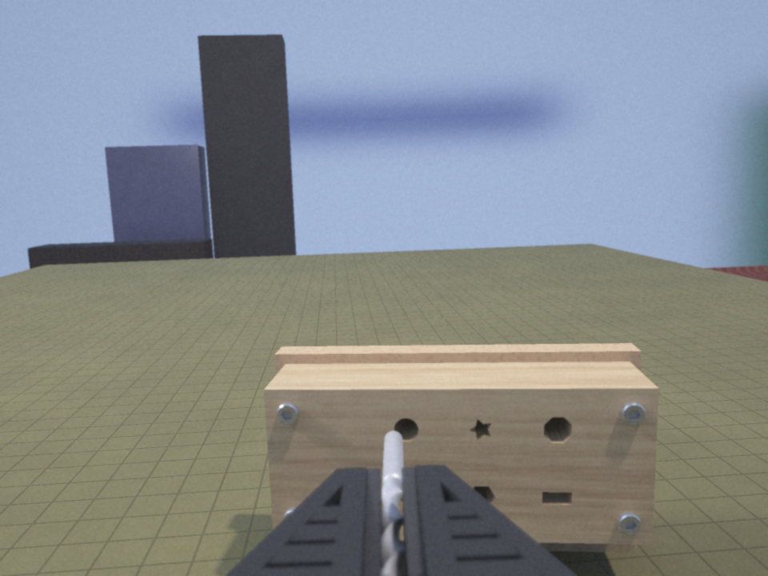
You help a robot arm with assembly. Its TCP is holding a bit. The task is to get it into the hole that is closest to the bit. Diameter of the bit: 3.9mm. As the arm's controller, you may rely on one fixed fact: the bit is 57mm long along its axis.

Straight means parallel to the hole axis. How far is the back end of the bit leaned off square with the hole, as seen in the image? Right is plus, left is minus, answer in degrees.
3.1°
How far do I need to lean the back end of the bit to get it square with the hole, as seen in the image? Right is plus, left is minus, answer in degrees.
-3.1°
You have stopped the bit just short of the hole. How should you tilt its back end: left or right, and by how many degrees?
Left, 3.1°
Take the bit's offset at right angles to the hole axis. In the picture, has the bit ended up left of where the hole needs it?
Yes
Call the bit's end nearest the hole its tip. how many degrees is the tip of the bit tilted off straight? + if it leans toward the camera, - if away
-5.7°
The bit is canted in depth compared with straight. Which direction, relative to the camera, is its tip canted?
Away from the camera
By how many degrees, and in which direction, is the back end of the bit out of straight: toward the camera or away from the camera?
5.7°, toward the camera
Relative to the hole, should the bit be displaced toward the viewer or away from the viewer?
Away from the viewer
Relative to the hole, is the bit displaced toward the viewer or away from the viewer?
Toward the viewer
